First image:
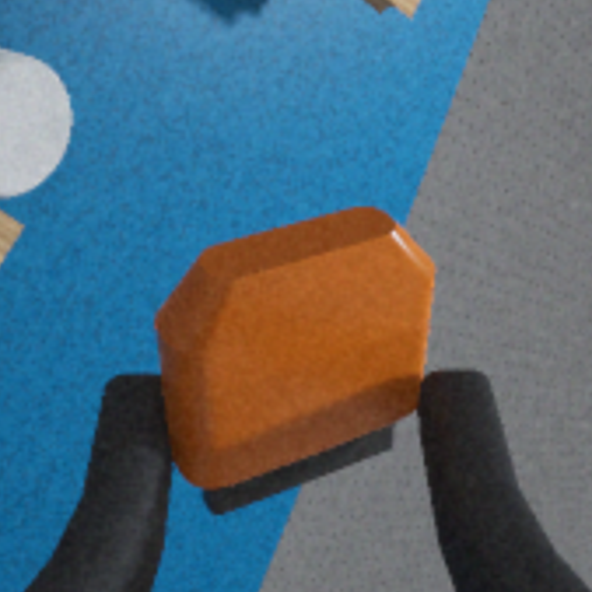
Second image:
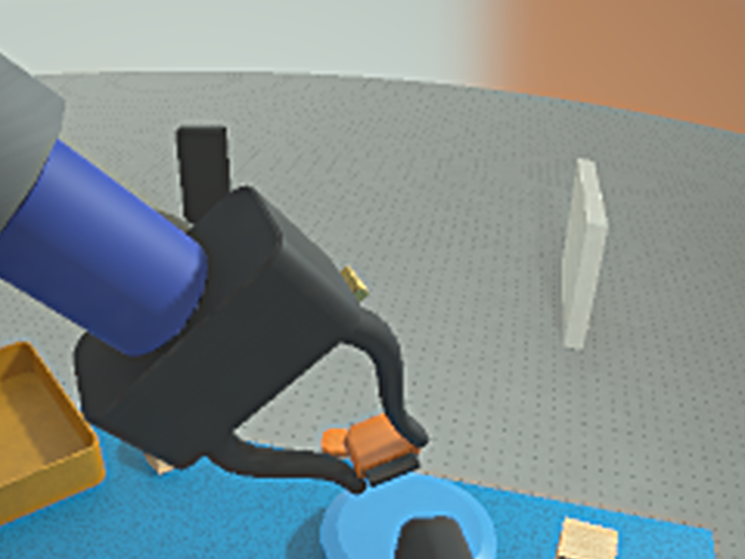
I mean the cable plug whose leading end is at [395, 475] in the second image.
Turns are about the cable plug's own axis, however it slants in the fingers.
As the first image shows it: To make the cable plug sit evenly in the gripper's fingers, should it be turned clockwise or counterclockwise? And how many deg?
Clockwise, 26°
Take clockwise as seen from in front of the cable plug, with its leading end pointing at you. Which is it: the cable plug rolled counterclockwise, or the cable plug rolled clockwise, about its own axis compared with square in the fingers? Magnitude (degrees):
Clockwise, 26°
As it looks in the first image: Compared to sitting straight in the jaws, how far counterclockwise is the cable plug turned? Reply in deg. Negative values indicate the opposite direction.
26
